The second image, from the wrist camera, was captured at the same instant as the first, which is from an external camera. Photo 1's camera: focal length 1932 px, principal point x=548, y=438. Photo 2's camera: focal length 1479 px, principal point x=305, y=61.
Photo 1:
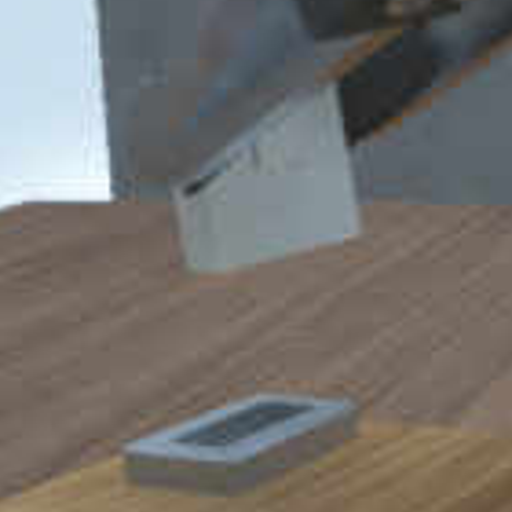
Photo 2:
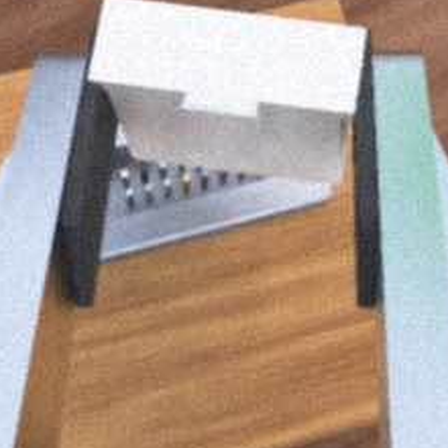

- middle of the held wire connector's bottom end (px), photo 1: x=276, y=254
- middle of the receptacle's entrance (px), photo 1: x=245, y=423
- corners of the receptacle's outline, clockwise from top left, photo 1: x=165, y=441, x=265, y=401, x=319, y=405, x=222, y=447
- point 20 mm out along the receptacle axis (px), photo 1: x=233, y=243
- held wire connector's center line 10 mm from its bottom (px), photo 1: x=260, y=163
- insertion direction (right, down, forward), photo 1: [0.02, 0.97, 0.25]
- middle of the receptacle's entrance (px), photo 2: x=193, y=162
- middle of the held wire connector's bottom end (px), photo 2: x=241, y=138
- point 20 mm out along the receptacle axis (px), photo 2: x=195, y=111
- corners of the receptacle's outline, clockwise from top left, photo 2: x=90, y=153, x=276, y=106, x=295, y=171, x=107, y=220
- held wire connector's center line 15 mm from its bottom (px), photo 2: x=231, y=79
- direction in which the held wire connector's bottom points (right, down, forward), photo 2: [0.01, 0.37, 0.93]
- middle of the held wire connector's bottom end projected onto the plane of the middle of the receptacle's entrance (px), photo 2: x=233, y=183
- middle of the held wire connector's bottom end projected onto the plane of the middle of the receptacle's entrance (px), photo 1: x=285, y=418
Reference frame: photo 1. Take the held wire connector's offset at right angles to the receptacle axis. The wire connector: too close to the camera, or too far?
Too far
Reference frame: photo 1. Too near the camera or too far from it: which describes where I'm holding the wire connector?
Too far from it.
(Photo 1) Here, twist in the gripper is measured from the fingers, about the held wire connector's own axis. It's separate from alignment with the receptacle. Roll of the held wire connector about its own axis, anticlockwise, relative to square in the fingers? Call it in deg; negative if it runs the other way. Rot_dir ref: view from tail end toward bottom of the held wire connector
-7.8
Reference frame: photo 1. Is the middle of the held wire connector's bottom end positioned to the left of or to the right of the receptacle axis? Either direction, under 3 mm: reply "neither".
right
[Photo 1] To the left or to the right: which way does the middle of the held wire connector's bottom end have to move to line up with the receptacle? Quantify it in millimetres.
4.5 mm left
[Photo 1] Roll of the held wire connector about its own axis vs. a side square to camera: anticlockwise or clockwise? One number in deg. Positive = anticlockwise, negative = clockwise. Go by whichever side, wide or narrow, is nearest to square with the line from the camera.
32.2
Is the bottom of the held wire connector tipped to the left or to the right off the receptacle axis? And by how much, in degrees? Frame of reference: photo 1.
6.7 degrees right
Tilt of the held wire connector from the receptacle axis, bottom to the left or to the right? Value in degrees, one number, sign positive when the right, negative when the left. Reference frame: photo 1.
6.7
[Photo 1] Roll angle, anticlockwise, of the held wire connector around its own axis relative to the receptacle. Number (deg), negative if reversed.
-24.0
